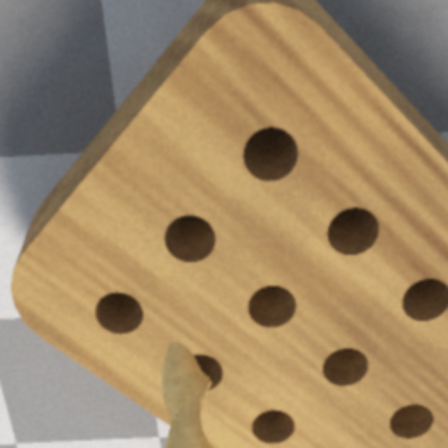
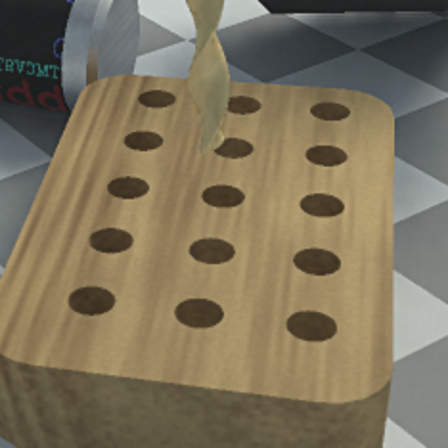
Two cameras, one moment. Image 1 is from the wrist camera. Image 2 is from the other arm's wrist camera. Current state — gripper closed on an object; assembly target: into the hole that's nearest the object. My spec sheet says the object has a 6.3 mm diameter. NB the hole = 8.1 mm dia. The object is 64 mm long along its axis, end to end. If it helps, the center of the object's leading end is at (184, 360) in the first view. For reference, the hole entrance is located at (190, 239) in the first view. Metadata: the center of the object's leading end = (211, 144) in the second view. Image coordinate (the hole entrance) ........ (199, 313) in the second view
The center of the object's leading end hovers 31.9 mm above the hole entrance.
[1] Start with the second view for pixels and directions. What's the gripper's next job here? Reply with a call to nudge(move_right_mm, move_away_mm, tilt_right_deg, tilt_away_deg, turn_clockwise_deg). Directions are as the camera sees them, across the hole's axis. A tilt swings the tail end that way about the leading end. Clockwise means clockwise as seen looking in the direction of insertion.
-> nudge(-1.1, -0.8, 4, -2, 0)
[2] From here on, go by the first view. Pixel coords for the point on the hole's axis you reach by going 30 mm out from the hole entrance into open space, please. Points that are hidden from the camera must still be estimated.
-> (184, 343)
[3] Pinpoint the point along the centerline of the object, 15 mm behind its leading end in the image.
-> (190, 428)
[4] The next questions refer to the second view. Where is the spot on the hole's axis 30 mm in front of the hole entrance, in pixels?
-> (203, 157)
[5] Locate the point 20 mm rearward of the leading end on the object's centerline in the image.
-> (205, 22)
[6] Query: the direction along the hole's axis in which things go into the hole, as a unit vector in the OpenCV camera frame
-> [0.07, 0.85, 0.52]
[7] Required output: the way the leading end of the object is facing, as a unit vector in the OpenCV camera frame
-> [0.13, 0.87, 0.47]
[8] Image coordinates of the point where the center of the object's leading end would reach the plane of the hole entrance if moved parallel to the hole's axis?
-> (205, 310)
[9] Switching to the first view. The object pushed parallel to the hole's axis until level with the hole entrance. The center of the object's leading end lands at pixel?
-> (190, 247)
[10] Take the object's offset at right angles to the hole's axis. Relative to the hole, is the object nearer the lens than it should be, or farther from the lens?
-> Farther
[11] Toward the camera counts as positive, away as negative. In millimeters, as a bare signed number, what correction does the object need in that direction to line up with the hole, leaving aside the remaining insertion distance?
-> 1.3
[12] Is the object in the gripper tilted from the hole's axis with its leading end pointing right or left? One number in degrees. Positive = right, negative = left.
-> -4
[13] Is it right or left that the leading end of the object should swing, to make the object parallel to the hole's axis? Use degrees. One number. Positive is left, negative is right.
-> -4
